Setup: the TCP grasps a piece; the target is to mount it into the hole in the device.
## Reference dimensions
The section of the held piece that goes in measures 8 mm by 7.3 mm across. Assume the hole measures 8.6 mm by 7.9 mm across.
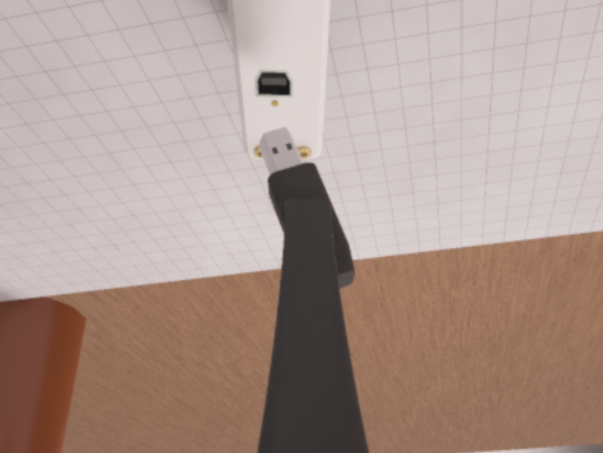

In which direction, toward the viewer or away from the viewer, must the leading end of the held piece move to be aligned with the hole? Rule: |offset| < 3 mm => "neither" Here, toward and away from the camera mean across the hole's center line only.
neither
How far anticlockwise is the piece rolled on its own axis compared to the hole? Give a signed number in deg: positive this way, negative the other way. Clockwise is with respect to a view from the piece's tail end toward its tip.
1.7
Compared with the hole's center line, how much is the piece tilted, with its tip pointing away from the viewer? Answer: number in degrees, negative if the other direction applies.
-6.8
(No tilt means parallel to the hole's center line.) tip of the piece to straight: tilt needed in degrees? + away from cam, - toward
+6.8°
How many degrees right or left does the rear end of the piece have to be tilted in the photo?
19.9° left.
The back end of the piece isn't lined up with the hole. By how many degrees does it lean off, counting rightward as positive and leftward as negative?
+19.9°
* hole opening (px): [274, 83]
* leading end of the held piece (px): [275, 137]
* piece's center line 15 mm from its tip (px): [295, 189]
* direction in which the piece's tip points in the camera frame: [-0.36, -0.87, 0.33]
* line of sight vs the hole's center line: 43.5°
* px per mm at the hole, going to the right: 3.9
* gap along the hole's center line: 18.3 mm
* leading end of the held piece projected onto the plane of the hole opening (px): [276, 84]
